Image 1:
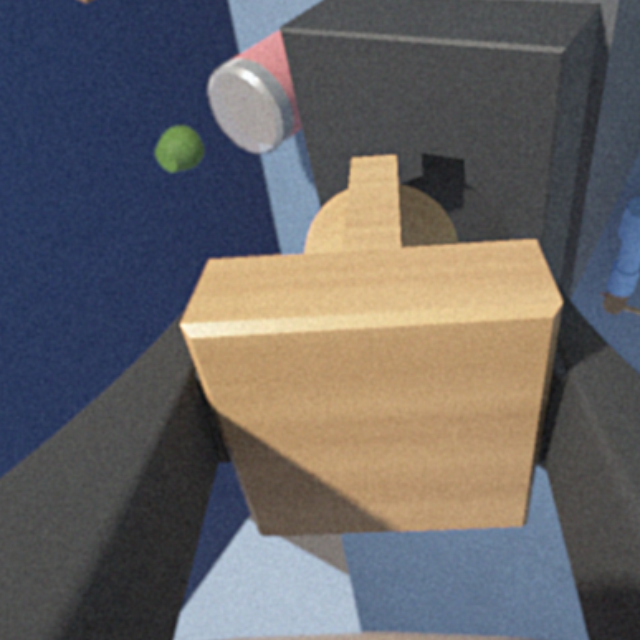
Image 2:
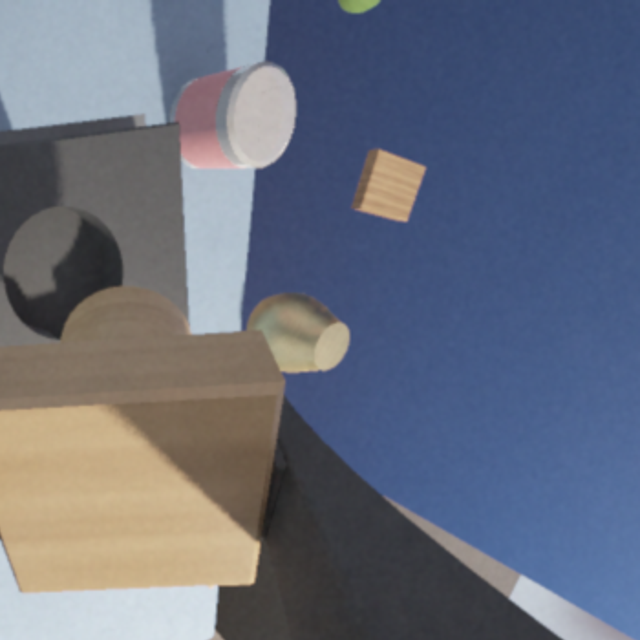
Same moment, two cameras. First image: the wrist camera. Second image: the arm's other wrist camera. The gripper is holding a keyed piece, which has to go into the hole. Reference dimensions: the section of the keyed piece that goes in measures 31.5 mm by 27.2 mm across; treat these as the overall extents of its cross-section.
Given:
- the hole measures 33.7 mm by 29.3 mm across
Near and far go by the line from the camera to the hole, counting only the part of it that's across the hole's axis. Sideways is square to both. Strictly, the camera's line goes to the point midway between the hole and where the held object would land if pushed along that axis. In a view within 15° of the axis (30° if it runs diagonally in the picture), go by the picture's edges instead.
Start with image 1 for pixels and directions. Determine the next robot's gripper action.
Swing the keyed piece's back end 20° left and 24° to the far side, pivoting on its leading end. Move the keyed piece 8.3 mm right and 8.3 mm to the far side. Then slide it straight in.
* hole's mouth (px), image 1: [446, 236]
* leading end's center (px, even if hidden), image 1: [382, 251]
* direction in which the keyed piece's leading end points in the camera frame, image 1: [0.00, -0.64, 0.77]
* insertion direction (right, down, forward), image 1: [0.48, -0.68, 0.56]
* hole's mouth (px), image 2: [66, 276]
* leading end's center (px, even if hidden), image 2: [127, 347]
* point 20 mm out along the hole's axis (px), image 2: [105, 293]
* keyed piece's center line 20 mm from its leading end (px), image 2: [126, 402]
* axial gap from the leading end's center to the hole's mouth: 21.7 mm
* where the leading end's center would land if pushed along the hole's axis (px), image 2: [84, 322]
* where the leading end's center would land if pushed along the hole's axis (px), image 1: [433, 188]

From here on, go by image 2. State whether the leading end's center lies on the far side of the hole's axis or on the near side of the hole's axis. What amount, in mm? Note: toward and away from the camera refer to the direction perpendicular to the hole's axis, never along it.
8.9 mm to the far side

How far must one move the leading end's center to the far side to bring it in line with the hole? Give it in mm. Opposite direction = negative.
-8.9
